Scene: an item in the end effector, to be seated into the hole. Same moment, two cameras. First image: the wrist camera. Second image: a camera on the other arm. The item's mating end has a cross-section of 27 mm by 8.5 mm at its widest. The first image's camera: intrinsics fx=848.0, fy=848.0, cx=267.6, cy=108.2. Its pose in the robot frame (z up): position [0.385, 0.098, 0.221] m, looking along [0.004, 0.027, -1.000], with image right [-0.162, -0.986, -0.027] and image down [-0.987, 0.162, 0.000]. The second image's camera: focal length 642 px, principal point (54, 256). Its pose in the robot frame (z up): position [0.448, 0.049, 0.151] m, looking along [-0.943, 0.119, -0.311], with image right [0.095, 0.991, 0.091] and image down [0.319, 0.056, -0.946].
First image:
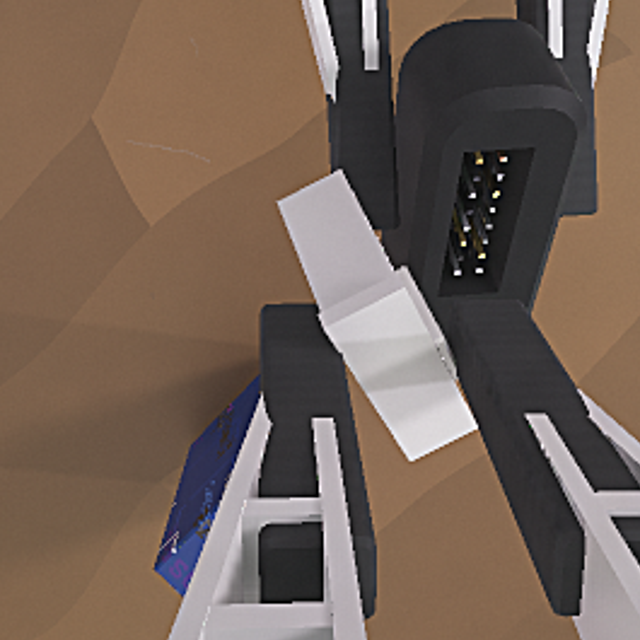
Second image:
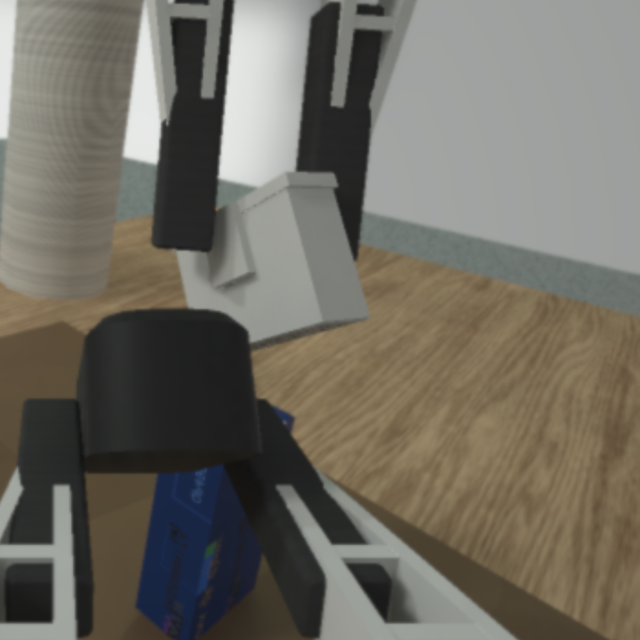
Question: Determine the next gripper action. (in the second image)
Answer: Swing the item's tail end 7 deg right and 7 deg farther from the camera, pivoting on its leading end. Roll it 23 deg clockwise, as seen from its tail end. Shift the item 16.9 mm left and 5.8 mm closer to the camera. Then guide it straight in.

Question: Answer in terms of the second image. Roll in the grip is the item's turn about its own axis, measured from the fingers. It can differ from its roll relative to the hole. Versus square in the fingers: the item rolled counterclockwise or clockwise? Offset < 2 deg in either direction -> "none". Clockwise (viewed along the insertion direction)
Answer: counterclockwise
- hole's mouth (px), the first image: (482, 228)
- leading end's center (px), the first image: (347, 252)
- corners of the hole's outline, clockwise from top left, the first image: (463, 152), (535, 147), (498, 292), (437, 297)
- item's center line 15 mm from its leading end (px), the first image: (389, 342)
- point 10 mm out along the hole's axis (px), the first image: (506, 289)
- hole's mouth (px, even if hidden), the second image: (157, 347)
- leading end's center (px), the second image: (276, 341)
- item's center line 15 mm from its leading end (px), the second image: (252, 245)
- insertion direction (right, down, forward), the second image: [0.00, 0.93, -0.36]
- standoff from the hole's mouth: 1.2 mm
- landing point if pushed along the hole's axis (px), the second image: (277, 349)
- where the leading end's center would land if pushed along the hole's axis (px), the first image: (345, 245)

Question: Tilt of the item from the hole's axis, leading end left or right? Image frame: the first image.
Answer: left

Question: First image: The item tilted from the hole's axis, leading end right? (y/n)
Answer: no
